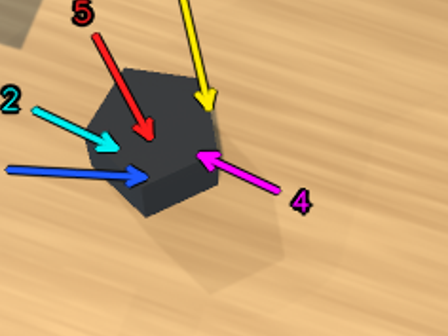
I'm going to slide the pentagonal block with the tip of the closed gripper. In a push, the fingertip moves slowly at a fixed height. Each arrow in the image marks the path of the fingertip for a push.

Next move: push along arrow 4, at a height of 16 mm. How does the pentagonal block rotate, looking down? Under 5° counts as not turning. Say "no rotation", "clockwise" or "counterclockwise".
no rotation
